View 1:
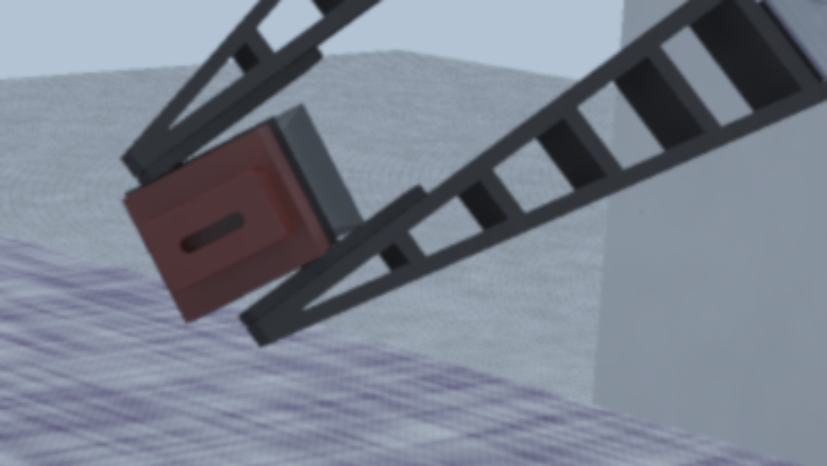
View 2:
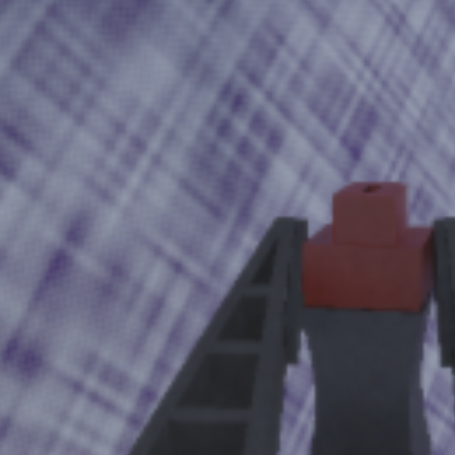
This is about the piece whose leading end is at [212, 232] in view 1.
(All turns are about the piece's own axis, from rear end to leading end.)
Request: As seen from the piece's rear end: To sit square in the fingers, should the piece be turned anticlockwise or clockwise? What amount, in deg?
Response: Clockwise, 9°
